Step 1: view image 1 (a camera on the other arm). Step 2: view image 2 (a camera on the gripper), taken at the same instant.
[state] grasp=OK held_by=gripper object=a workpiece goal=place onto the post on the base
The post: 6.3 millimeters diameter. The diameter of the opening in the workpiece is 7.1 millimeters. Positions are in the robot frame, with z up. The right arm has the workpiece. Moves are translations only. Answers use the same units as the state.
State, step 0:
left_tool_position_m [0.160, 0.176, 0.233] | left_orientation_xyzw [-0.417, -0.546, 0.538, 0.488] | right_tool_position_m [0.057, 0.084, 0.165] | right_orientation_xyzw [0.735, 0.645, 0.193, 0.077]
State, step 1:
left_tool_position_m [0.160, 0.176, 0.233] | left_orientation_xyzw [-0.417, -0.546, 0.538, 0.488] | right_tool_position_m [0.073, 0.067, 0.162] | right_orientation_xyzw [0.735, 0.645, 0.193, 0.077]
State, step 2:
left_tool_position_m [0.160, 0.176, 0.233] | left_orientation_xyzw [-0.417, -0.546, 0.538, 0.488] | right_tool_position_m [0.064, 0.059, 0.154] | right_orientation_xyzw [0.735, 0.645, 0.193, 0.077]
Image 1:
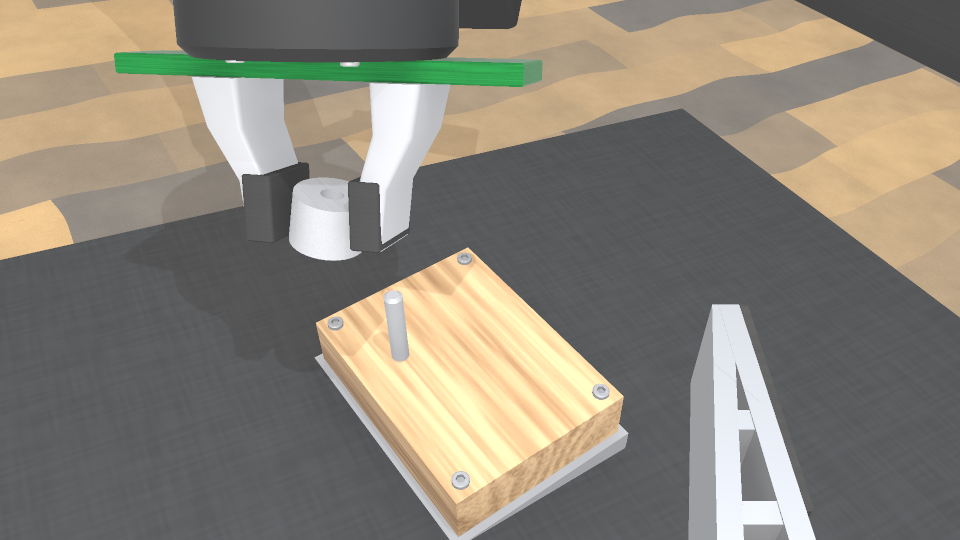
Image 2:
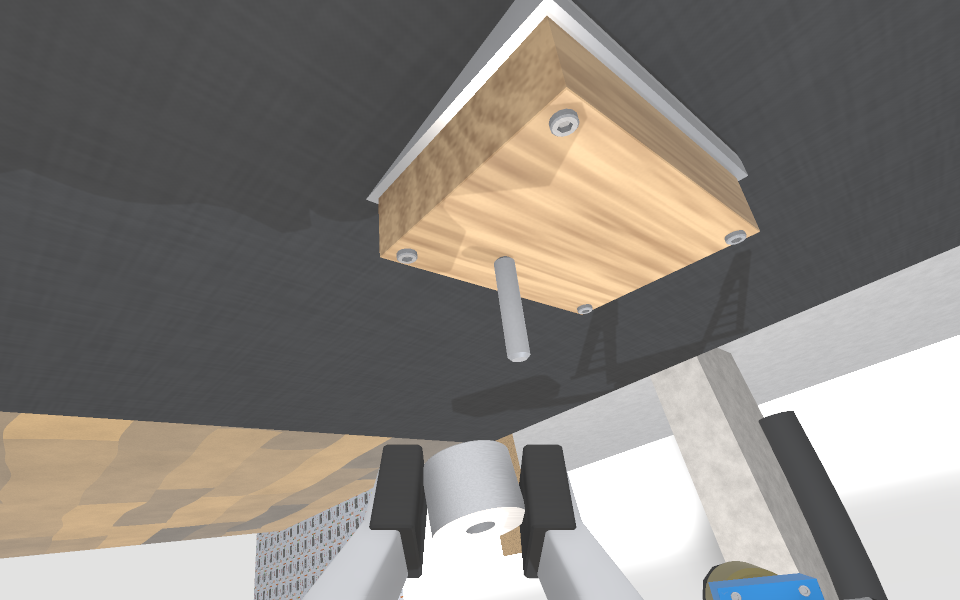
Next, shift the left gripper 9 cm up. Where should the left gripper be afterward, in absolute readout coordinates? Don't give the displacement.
[0.160, 0.176, 0.323]
